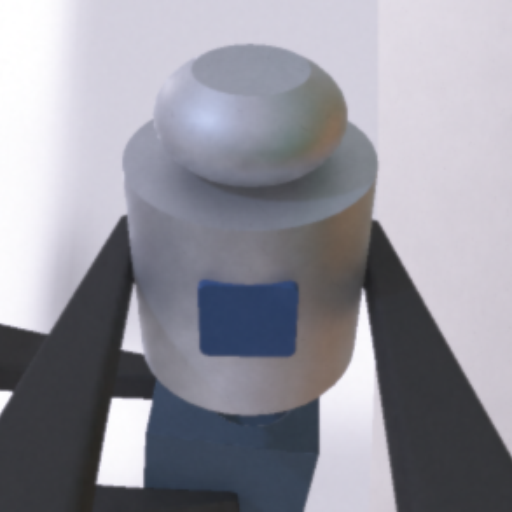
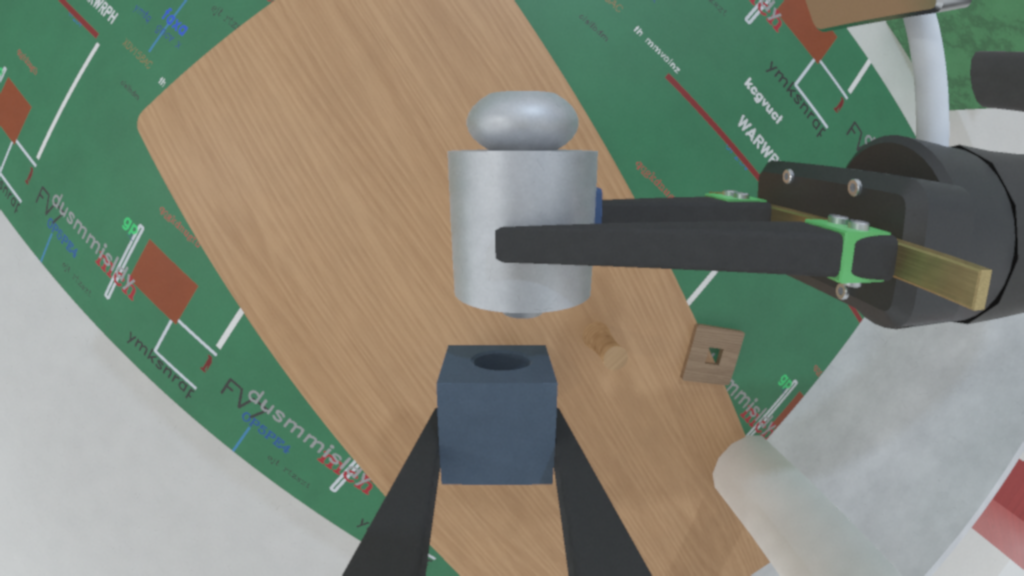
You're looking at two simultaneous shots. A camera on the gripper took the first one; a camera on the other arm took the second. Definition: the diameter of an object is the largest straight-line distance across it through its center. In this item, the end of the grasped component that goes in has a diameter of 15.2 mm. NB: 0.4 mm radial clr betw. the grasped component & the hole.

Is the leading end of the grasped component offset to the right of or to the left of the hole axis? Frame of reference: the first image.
Left

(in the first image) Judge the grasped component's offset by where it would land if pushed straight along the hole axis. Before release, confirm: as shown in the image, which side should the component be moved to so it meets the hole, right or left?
Right

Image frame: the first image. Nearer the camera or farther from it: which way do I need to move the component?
Farther from it.

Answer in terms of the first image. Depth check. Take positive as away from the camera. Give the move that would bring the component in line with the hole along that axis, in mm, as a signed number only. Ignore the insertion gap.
+5.6

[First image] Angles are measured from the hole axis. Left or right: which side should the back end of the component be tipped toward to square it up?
Right

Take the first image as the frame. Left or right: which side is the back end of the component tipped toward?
Left
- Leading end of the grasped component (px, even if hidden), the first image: (248, 361)
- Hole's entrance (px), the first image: (250, 392)
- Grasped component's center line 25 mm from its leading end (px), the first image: (249, 251)
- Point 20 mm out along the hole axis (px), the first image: (262, 318)
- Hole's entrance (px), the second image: (501, 359)
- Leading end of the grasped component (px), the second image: (522, 311)
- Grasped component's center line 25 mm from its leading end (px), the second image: (522, 220)
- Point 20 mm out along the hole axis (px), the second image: (502, 289)
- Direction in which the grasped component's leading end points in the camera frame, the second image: [0.01, 0.96, 0.29]
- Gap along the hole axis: 0.0142 m
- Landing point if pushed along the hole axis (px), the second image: (521, 361)
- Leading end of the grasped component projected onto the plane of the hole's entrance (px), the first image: (240, 412)
